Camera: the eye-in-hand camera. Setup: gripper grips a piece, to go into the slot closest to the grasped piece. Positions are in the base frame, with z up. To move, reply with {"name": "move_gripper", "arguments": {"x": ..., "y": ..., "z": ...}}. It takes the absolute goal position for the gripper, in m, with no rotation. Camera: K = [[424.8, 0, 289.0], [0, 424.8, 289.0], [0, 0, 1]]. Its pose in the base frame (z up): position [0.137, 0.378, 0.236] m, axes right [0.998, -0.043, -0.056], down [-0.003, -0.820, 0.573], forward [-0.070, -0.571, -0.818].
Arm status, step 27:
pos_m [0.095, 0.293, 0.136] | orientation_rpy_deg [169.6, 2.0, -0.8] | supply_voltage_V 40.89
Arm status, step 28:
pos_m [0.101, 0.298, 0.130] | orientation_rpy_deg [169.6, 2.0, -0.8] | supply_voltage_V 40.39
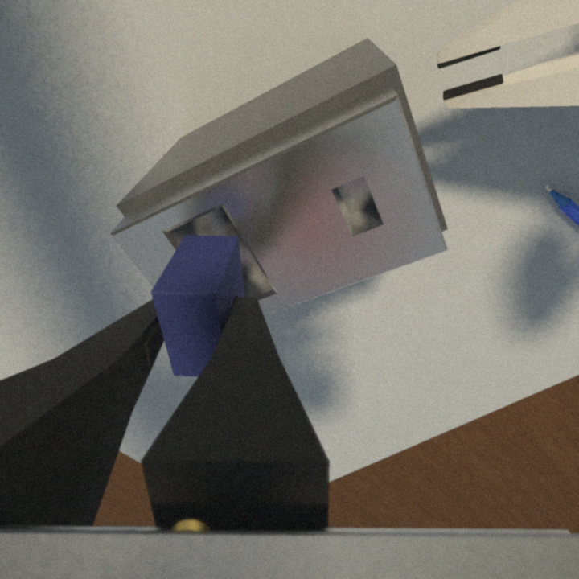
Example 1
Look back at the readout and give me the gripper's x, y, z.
[0.101, 0.298, 0.130]

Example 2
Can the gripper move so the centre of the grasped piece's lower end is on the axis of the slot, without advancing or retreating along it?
{"name": "move_gripper", "arguments": {"x": 0.102, "y": 0.300, "z": 0.130}}

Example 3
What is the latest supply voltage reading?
40.39 V
